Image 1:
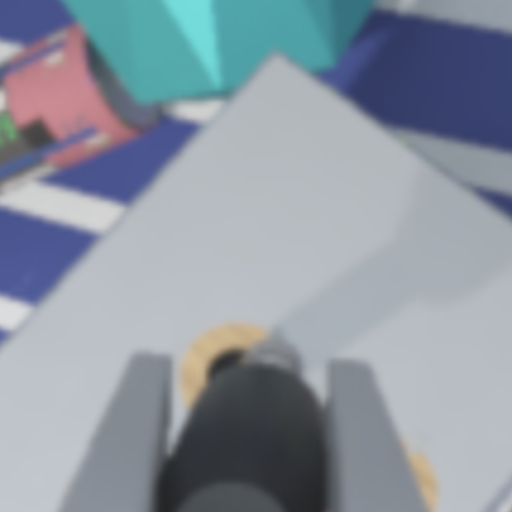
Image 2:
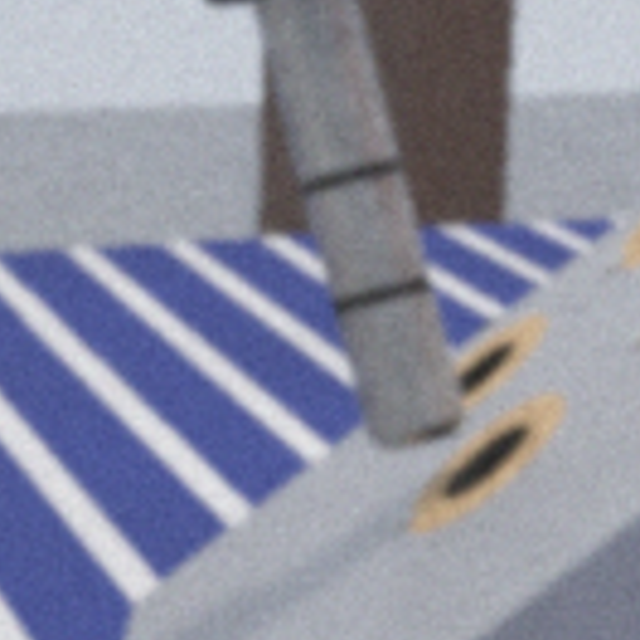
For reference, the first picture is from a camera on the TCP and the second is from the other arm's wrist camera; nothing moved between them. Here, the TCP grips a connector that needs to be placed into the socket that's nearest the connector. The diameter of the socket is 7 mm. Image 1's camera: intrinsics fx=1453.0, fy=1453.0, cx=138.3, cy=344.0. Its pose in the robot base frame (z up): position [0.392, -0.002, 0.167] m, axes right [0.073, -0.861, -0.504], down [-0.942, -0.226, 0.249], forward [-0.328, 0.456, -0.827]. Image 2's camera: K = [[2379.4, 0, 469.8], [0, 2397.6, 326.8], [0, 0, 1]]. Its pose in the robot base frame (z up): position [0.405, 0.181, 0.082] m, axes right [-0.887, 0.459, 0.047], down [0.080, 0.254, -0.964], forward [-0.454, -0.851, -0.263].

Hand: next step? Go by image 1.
Swing the connector's tail end 4° to the right and 28° further from the camera, pivoting on its tip. Shift the connector 4 mm to the left. Then push it straight in.
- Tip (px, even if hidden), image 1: (272, 366)
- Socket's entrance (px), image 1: (237, 378)
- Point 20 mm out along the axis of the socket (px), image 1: (232, 316)
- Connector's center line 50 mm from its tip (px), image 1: (242, 496)
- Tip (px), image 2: (422, 443)
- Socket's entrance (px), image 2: (486, 462)
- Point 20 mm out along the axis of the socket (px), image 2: (278, 214)
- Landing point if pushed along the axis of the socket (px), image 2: (449, 476)
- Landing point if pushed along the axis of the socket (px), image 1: (272, 373)
